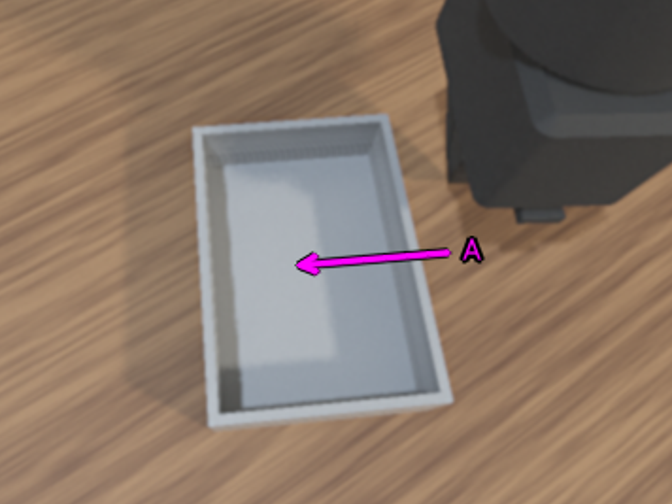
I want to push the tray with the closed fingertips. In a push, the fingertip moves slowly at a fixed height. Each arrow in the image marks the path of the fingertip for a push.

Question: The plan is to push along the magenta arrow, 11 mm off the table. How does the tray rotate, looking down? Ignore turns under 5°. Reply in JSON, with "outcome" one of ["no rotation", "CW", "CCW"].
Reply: {"outcome": "no rotation"}
